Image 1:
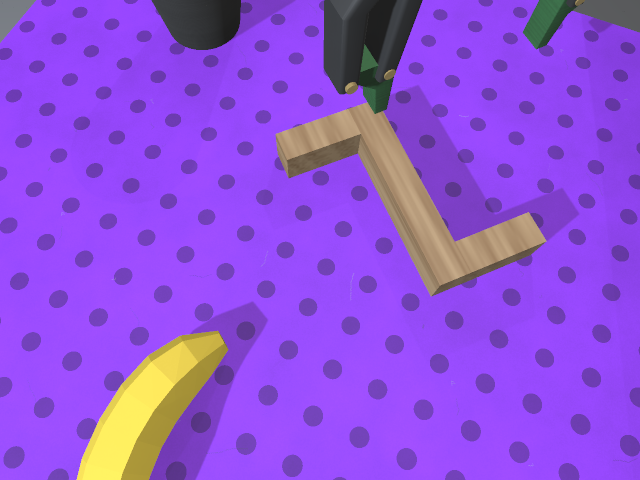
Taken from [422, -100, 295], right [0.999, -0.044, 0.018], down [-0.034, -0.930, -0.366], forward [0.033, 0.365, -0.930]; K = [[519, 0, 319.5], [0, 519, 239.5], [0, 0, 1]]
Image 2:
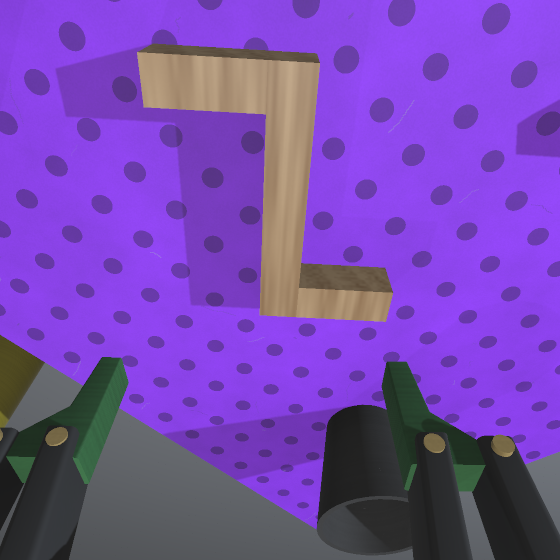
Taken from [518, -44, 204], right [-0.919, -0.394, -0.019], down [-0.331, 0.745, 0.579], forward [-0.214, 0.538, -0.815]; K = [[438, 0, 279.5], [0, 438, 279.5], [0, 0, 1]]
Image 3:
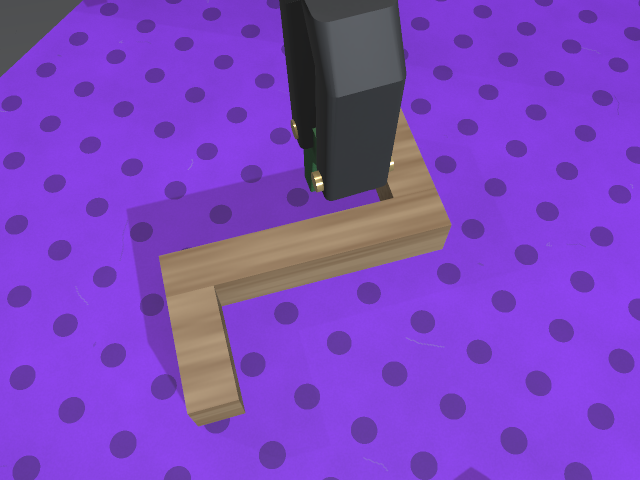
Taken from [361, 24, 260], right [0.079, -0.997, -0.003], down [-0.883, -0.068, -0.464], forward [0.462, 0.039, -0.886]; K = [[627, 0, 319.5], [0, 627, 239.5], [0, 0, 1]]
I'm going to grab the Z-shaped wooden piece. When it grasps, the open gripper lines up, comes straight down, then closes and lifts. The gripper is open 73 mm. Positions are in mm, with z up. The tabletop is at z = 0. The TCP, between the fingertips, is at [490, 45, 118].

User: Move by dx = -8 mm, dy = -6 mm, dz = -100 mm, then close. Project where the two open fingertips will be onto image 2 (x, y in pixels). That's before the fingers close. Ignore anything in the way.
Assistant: [211, 208] and [368, 209]

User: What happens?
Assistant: It's held firmly, and lifts cleanly.

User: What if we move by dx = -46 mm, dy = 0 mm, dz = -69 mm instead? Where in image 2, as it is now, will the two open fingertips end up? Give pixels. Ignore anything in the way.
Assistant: [278, 282] and [448, 284]

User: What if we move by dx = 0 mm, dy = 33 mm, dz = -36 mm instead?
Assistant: [136, 354] and [323, 356]

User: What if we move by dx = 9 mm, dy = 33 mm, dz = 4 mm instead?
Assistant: [69, 440] and [303, 444]

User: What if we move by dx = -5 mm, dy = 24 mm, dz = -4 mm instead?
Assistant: [129, 413] and [356, 417]

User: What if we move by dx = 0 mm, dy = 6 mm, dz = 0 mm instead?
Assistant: [121, 382] and [373, 386]

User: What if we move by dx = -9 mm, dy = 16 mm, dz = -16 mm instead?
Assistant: [158, 372] and [375, 376]

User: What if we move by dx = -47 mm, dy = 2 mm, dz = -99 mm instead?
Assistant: [281, 249] and [430, 251]
